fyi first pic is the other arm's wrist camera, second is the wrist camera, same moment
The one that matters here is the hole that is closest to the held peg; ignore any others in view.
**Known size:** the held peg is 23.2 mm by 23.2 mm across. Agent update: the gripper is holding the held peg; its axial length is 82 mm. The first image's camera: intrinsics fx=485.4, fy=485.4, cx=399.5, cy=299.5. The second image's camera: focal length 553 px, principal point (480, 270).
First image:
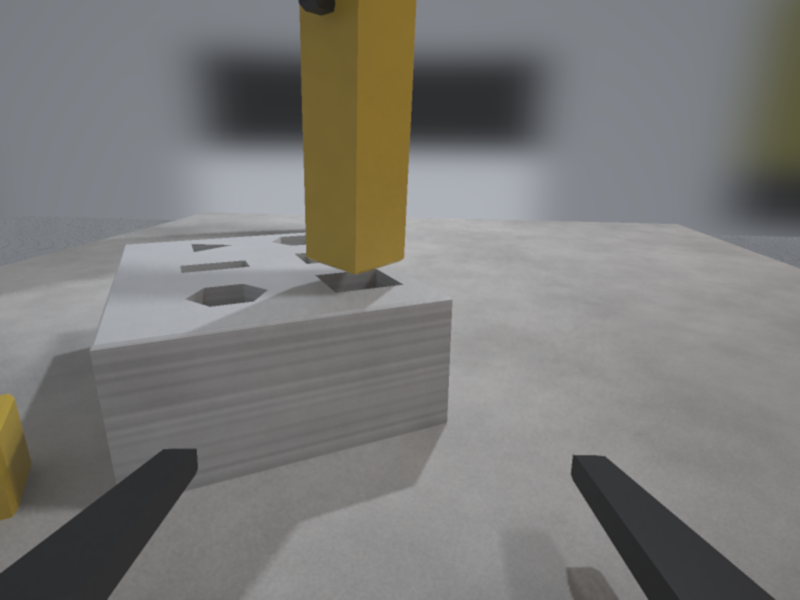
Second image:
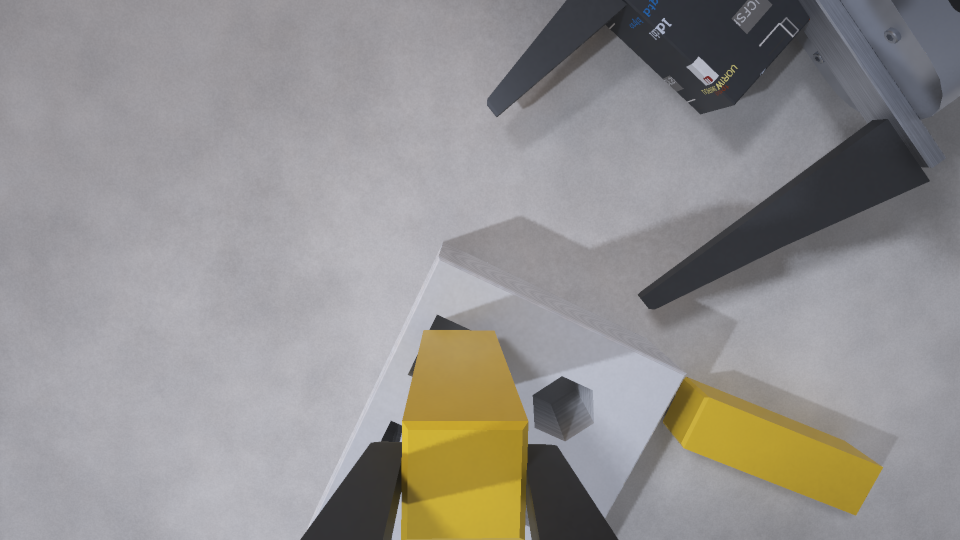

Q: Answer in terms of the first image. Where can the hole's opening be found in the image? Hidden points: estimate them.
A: (358, 279)
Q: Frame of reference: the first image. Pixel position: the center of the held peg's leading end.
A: (355, 261)
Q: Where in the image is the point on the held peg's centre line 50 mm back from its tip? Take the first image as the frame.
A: (357, 100)
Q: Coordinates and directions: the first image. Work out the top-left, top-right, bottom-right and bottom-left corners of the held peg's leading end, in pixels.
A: (311, 260), (355, 249), (399, 261), (355, 274)
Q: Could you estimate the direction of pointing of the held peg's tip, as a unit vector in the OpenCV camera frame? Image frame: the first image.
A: [-0.04, 0.93, 0.36]
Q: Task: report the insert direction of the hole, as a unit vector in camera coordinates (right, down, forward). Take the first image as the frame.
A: [-0.01, 0.95, 0.30]
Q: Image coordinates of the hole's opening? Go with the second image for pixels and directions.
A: (453, 359)
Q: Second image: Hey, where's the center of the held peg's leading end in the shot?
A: (458, 363)
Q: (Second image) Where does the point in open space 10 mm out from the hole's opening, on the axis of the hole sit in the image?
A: (452, 368)
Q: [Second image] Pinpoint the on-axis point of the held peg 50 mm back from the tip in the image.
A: (461, 419)
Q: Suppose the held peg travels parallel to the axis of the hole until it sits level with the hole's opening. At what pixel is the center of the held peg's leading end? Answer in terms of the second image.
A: (458, 357)
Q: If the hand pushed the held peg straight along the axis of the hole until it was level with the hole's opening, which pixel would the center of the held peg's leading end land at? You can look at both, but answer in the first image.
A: (355, 281)
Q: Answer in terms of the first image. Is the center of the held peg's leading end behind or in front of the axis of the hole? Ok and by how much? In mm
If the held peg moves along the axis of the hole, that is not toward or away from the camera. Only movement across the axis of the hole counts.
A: in front, 1.8 mm
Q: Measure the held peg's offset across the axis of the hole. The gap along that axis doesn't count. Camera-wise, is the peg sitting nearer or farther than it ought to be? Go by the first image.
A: nearer
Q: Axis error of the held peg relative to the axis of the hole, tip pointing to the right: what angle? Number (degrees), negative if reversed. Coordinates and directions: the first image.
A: -2
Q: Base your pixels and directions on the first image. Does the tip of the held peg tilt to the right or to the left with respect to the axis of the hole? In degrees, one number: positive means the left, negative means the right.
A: +2
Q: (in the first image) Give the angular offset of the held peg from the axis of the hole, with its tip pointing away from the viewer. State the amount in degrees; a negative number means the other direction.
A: +3
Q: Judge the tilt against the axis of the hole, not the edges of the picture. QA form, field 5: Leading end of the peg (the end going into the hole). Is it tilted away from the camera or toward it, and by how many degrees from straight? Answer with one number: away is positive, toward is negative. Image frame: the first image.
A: 3°
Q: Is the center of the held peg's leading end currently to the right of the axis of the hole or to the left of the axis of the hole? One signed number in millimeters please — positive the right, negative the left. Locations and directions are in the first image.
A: -0.7
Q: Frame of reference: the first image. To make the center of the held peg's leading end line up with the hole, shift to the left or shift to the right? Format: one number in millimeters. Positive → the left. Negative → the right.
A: -0.7
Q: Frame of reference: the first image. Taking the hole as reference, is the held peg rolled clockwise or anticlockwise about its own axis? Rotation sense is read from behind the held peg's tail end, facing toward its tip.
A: anticlockwise
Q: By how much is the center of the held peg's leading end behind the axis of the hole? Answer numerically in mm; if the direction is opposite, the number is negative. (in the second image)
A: -0.8
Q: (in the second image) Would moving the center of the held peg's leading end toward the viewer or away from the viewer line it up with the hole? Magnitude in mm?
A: away, 0.8 mm
